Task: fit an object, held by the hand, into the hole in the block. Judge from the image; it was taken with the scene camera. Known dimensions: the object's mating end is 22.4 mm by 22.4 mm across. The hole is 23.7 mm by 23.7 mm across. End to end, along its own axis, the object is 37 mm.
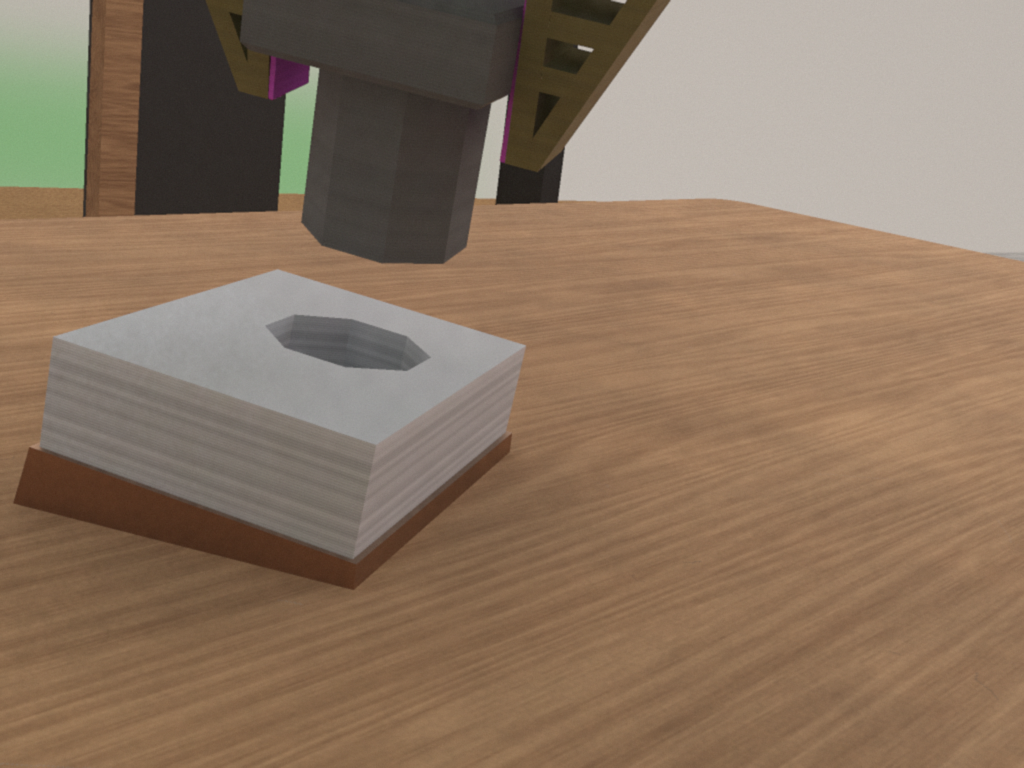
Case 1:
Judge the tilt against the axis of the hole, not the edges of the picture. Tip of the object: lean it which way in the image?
Left

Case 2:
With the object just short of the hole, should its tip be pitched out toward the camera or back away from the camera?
Out toward the camera

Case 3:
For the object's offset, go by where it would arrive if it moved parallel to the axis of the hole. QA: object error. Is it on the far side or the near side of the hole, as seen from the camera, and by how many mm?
Near side, 3.8 mm

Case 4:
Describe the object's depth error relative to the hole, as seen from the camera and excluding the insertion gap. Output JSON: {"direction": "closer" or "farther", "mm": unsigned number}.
{"direction": "closer", "mm": 3.8}
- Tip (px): (384, 234)
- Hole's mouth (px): (348, 341)
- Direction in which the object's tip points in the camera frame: [-0.18, 0.89, 0.41]
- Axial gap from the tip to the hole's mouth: 18.2 mm
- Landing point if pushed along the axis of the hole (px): (361, 351)
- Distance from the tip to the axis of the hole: 4.3 mm
